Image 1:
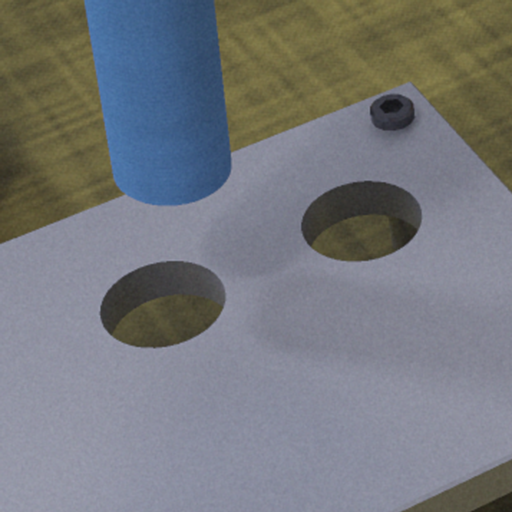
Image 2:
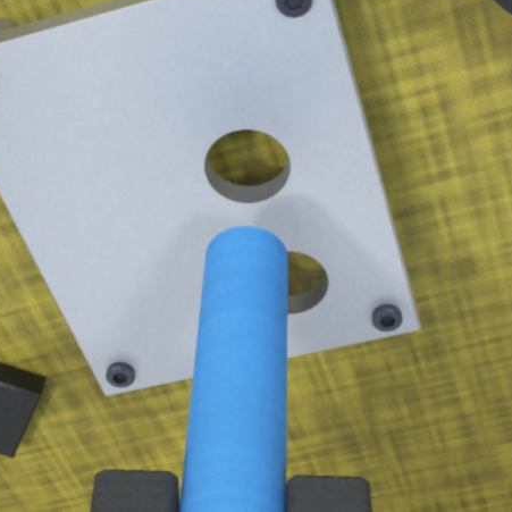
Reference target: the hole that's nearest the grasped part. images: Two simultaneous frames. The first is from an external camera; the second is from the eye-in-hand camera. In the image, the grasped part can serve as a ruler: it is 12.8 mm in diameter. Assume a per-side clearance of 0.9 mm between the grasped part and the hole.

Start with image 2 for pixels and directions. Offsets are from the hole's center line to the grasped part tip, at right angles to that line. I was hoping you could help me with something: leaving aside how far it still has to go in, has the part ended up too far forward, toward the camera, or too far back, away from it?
back
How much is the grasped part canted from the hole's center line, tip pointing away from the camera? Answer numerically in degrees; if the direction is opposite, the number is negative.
-5
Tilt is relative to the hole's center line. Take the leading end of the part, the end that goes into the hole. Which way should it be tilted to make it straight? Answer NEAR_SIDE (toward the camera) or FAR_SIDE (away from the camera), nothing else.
FAR_SIDE
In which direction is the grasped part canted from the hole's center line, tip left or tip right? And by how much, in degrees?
Right, 1°
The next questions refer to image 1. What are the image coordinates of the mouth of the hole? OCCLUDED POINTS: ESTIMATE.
[162, 303]
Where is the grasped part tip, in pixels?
[172, 167]
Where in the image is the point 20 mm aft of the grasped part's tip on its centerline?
[151, 14]
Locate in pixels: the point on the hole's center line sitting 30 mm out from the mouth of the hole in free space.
[106, 95]
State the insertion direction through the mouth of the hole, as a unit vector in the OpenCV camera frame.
[0.05, 0.68, 0.73]
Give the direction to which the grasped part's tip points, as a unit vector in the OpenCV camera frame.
[-0.04, 0.69, 0.73]
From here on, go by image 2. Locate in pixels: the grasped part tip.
[246, 257]
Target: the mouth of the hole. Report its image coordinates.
[247, 167]
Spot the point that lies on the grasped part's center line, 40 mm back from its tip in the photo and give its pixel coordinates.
[234, 472]
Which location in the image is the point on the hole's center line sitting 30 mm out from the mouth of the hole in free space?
[242, 277]
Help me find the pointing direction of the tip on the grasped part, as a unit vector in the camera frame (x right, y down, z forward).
[0.04, -0.63, 0.78]
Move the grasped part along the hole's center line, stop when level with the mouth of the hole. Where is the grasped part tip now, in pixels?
[249, 191]
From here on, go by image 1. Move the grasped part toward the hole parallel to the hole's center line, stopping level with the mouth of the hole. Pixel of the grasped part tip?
[204, 293]
